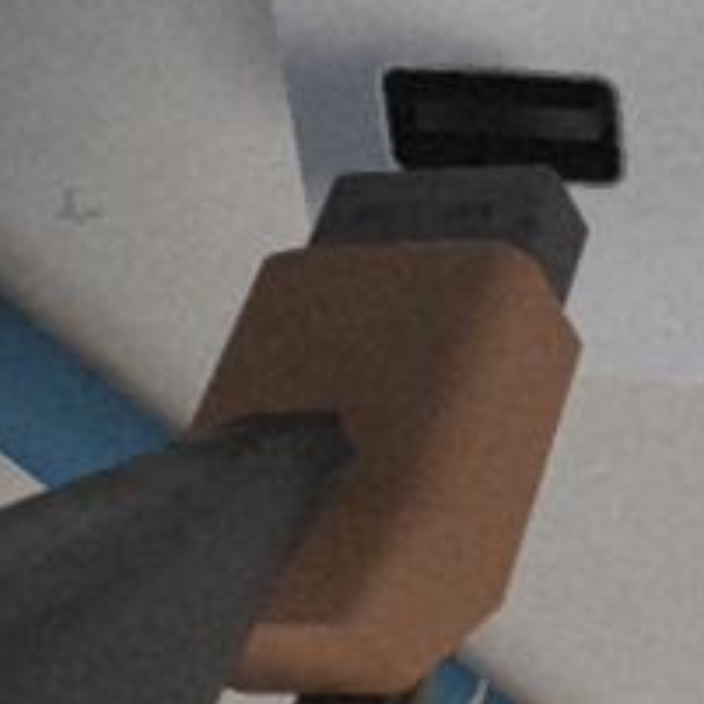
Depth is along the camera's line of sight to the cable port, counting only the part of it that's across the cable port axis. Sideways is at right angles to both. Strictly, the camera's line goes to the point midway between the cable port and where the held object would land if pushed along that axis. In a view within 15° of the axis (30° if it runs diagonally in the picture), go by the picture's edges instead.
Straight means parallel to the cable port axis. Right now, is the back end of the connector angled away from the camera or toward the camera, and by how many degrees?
Away from the camera, 17.4 degrees

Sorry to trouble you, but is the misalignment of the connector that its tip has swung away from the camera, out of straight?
No

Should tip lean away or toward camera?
away

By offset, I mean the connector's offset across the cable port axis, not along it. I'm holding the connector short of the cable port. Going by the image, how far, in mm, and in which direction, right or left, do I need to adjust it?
0.9 mm, left

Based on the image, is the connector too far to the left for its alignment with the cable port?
No

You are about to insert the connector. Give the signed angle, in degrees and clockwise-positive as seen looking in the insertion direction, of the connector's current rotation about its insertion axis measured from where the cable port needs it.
-9.1°

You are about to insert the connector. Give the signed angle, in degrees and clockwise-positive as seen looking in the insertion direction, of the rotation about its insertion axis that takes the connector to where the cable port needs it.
+9.1°

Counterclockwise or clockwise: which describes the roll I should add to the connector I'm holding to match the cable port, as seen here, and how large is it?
Clockwise, 9.1°.

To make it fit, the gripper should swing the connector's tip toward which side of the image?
Right

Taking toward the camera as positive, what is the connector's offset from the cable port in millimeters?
-1.5 mm

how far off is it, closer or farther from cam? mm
farther, 1.5 mm

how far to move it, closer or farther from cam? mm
closer, 1.5 mm
